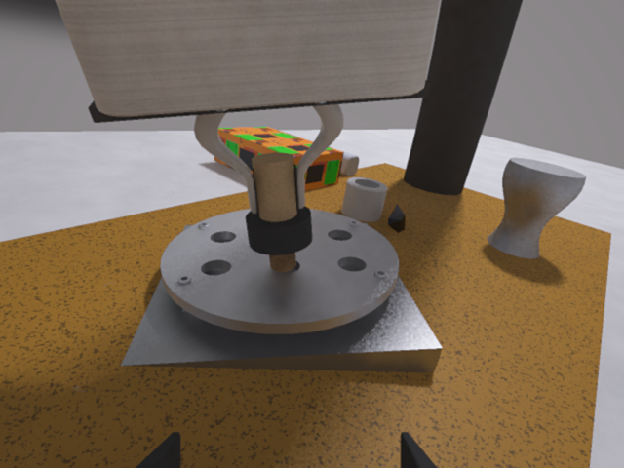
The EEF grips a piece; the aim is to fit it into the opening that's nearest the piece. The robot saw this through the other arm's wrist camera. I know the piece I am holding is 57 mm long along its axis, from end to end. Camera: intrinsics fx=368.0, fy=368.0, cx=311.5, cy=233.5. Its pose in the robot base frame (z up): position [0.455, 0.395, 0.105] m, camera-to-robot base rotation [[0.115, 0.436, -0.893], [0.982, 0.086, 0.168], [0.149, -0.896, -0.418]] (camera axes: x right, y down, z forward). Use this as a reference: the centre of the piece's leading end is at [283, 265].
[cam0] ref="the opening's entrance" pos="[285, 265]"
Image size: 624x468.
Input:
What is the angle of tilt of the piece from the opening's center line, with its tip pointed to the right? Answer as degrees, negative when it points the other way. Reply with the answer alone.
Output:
5
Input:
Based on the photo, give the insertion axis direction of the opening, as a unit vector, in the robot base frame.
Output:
[0.00, 0.11, -0.99]
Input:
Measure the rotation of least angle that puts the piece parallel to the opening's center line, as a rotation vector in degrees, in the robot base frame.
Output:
[-5, 1, 0]
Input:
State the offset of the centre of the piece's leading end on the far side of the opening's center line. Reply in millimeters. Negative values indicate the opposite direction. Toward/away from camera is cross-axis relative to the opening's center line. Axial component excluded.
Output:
-1.5
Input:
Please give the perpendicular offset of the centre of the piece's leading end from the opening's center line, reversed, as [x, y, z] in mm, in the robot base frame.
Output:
[-1.4, 1.2, 0.1]
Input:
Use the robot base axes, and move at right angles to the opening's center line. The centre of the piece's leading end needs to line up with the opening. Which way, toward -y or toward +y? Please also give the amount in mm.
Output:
1.2 mm +y
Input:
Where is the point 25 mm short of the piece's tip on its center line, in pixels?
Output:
[279, 221]
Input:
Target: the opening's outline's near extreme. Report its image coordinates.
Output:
[285, 273]
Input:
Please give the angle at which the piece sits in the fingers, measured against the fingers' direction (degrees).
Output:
14
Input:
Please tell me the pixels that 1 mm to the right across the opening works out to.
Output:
1.9
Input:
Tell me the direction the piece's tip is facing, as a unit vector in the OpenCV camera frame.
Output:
[0.05, 0.90, 0.43]
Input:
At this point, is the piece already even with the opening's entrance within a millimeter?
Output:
Yes
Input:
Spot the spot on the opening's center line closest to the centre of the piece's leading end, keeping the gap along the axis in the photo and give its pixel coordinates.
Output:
[285, 264]
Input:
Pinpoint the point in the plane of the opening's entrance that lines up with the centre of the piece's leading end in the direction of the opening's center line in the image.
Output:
[283, 267]
